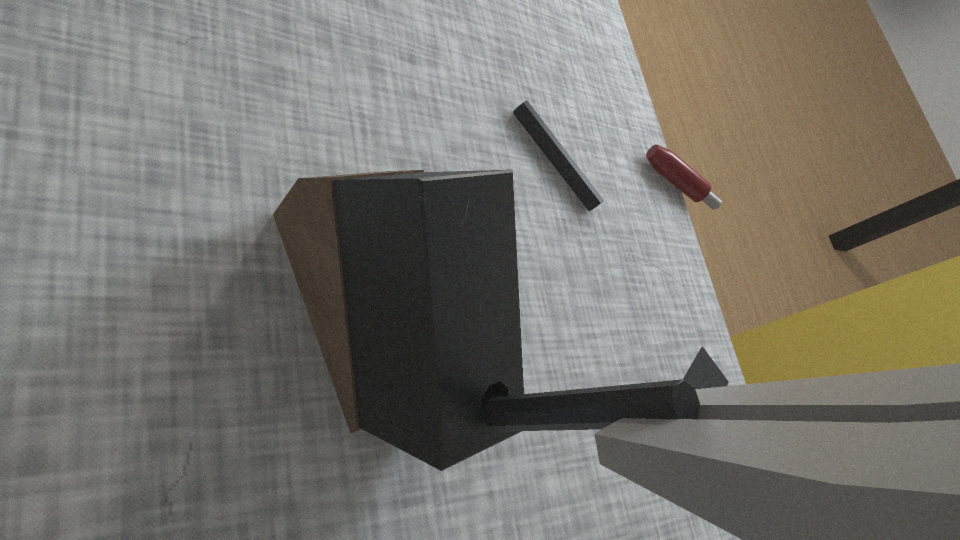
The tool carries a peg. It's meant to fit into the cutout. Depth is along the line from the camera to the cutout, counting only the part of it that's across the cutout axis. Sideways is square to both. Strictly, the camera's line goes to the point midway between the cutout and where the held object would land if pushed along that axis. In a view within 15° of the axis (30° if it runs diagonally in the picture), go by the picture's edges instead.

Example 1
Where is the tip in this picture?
[495, 414]
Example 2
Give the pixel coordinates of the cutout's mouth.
[495, 400]
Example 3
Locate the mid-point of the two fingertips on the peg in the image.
[631, 424]
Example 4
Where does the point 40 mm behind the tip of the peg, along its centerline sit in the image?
[648, 405]
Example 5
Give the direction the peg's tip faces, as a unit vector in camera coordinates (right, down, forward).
[-0.59, 0.21, 0.78]
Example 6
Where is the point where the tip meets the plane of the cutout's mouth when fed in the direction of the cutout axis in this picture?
[491, 412]
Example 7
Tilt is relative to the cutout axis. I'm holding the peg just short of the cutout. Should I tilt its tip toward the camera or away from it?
Toward the camera.
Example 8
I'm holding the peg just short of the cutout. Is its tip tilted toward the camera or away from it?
Away from the camera.
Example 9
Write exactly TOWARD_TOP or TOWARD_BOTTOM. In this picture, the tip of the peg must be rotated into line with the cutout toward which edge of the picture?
TOWARD_TOP
